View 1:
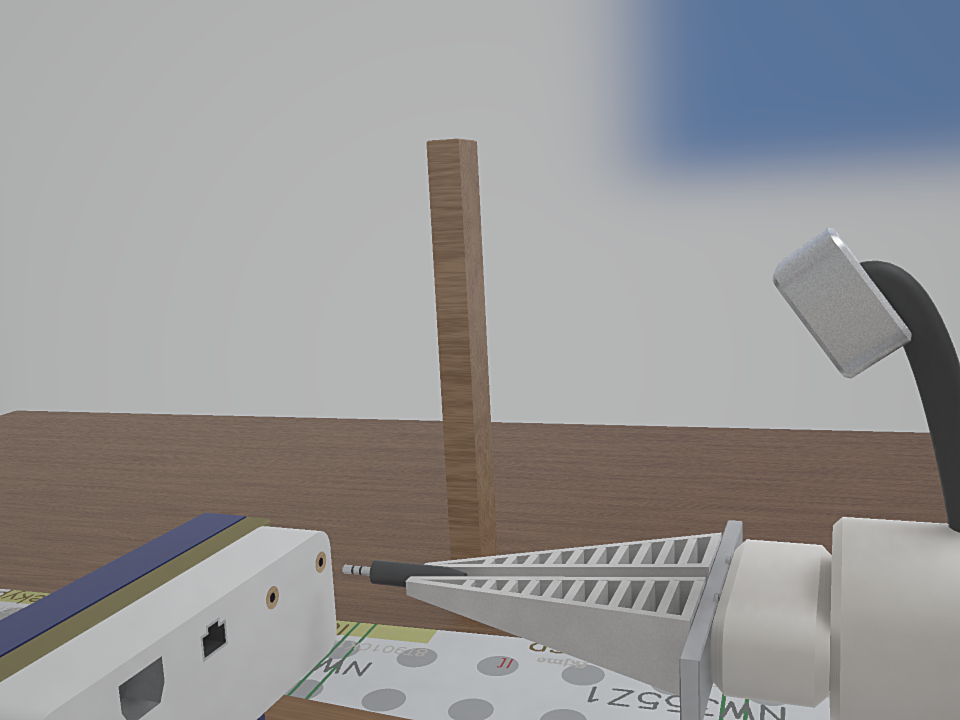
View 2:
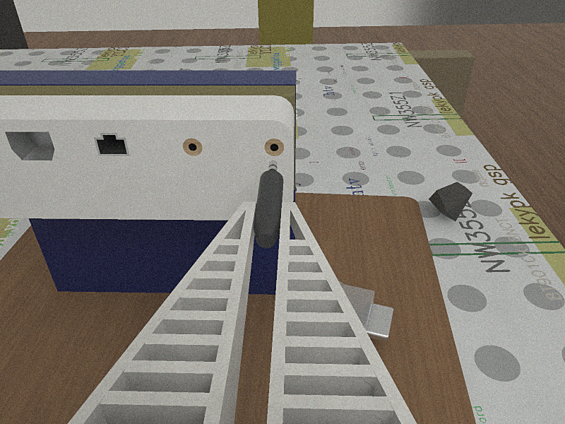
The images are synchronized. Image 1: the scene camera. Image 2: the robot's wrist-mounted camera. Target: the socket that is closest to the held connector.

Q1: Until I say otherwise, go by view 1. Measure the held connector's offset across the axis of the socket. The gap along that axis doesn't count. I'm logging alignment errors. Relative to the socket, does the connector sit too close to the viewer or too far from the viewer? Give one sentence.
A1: It sits too far from the viewer.
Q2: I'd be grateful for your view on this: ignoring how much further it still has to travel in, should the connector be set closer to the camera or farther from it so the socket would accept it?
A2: closer
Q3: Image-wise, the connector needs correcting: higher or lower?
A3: Higher
